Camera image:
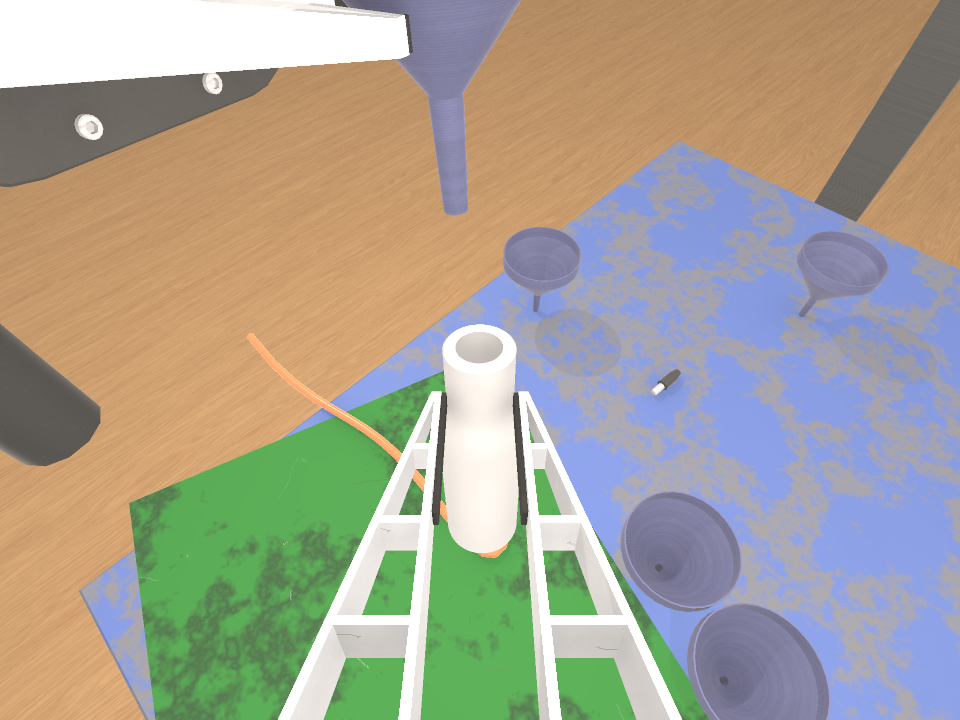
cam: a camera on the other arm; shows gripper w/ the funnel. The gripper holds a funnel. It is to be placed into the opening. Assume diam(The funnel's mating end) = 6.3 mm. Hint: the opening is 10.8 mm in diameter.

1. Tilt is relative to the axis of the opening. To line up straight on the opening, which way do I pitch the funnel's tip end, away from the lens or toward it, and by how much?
Toward the lens, 2°
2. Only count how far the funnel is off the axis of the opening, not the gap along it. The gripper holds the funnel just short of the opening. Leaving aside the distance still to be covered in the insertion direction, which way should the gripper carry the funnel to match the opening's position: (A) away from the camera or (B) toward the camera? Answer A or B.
B
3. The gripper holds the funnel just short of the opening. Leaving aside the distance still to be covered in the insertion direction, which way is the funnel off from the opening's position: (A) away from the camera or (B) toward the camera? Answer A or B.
A
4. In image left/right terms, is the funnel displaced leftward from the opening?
Yes
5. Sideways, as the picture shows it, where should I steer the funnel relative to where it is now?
Further right
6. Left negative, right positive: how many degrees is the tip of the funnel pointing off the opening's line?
2°
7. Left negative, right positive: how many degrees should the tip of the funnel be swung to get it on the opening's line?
-2°
